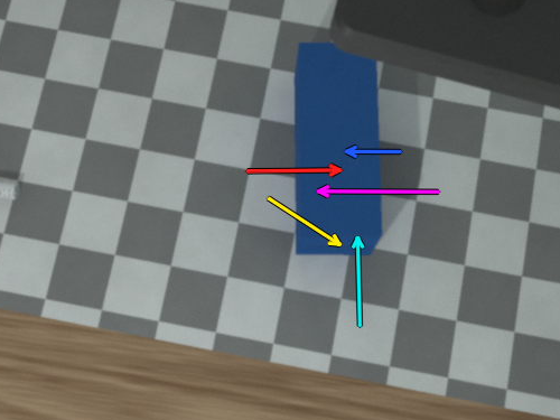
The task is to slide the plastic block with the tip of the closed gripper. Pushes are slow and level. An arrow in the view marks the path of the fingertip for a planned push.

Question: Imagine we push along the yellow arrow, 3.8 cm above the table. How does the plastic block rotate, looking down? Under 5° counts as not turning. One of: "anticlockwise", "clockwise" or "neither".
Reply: anticlockwise
